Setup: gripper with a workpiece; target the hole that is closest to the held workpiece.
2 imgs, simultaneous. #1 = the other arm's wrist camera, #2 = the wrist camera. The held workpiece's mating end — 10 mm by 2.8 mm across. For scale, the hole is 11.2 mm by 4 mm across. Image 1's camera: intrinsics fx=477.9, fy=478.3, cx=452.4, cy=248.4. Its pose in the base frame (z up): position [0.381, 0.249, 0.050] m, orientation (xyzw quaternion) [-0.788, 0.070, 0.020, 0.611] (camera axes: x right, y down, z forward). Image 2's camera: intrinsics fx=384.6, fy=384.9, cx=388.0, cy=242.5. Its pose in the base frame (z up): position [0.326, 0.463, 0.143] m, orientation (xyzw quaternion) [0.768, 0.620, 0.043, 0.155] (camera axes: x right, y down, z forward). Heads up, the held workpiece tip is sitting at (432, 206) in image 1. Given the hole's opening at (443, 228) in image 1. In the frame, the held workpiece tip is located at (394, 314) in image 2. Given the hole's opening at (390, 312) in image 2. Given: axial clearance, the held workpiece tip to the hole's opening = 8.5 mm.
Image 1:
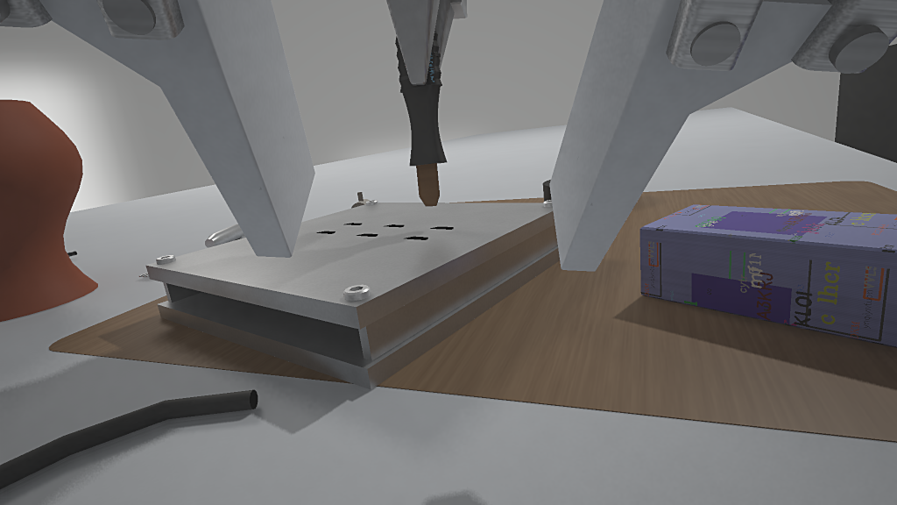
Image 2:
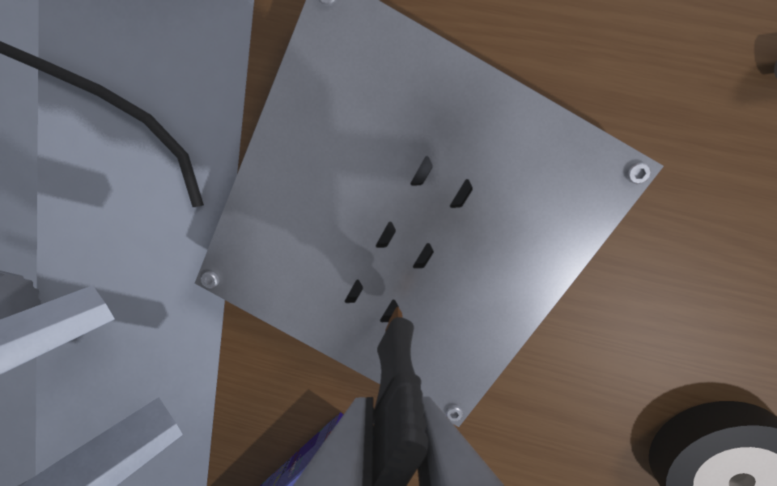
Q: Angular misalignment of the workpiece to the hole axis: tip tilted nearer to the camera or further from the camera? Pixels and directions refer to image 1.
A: nearer
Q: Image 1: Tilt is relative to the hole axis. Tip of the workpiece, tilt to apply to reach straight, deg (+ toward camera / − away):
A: -7°
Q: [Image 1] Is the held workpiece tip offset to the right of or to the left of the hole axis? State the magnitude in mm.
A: left, 3.3 mm
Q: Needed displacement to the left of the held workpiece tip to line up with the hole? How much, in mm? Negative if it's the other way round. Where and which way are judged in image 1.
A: -3.3
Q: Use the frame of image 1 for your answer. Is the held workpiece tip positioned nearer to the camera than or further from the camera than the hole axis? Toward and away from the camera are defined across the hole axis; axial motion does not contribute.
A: further
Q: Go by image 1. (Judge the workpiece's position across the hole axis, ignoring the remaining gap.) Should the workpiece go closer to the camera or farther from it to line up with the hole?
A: Closer
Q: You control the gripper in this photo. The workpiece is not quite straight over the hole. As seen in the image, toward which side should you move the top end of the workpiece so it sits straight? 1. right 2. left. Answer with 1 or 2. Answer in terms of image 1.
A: 2
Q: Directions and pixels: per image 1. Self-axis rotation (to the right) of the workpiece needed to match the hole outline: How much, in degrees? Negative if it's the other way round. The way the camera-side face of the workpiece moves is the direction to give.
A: -3
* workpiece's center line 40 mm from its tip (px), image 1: (422, 101)
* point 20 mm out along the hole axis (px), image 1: (436, 176)
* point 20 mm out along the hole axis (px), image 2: (383, 340)
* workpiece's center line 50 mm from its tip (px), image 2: (396, 417)
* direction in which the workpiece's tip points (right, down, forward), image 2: [0.01, -0.30, 0.95]
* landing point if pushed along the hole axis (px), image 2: (397, 303)
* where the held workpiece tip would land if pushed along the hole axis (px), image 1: (434, 227)
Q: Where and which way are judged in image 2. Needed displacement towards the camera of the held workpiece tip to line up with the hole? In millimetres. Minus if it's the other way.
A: -4.4
